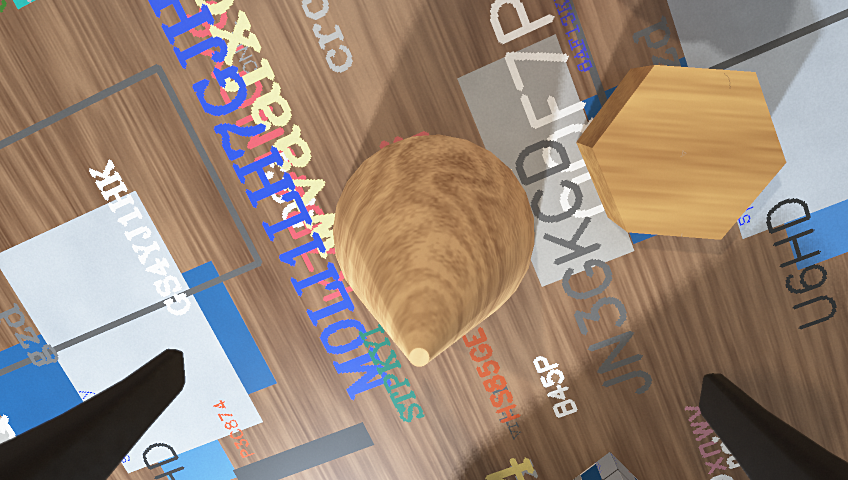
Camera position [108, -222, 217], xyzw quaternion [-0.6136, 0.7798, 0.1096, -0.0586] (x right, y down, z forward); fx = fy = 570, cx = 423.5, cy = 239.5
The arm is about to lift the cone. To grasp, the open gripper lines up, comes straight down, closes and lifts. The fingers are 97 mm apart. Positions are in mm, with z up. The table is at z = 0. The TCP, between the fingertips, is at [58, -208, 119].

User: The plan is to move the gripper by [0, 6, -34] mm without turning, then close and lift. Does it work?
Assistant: Yes.

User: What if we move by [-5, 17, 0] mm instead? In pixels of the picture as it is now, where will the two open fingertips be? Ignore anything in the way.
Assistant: [113, 407] and [614, 431]

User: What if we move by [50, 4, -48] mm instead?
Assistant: [189, 105] and [576, 116]

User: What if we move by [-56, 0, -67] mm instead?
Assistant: [334, 425] and [634, 440]

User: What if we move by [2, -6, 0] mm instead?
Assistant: [209, 351] and [732, 375]
